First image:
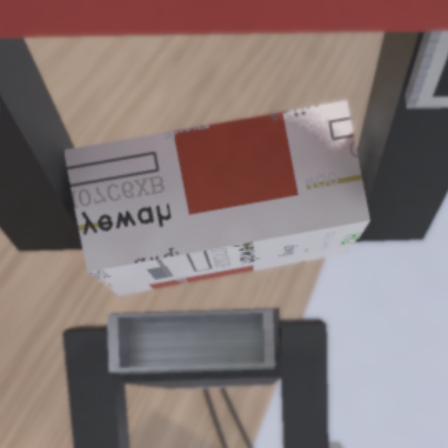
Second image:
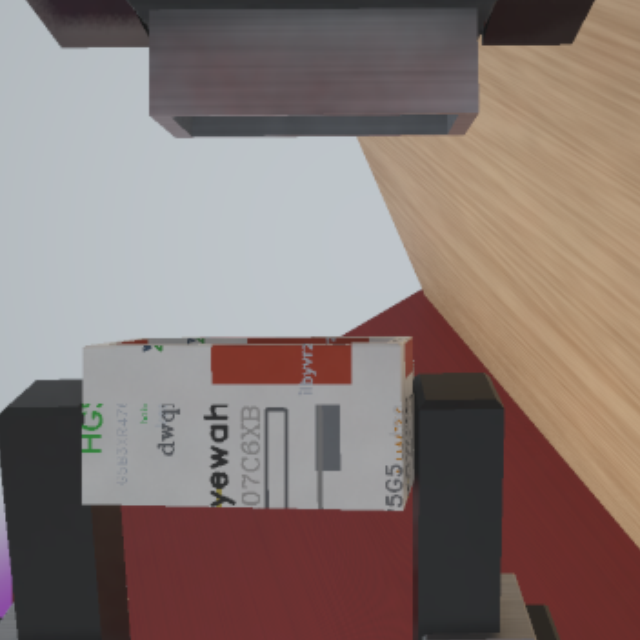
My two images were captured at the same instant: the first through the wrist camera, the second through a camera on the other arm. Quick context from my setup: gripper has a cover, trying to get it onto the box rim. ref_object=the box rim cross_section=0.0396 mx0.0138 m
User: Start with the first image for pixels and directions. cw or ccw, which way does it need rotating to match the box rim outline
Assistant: cw
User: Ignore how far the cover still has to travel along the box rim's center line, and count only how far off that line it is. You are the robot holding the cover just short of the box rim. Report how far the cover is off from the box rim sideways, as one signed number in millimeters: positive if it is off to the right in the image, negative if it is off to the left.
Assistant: +9.6 mm
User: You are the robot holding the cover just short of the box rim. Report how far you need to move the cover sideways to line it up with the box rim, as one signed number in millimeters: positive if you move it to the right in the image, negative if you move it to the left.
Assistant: -9.6 mm
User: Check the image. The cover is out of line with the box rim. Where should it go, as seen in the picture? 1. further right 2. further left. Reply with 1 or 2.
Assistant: 2
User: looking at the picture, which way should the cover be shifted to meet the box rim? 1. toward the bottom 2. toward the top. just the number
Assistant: 1
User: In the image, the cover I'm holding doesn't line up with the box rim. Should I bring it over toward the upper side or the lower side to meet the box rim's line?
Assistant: lower
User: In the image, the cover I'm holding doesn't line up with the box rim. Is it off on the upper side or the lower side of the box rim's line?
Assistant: upper
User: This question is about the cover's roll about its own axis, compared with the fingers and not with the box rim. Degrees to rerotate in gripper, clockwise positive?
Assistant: +9°
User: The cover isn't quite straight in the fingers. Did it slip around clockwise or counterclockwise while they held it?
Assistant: It slipped around counterclockwise, 9 degrees.
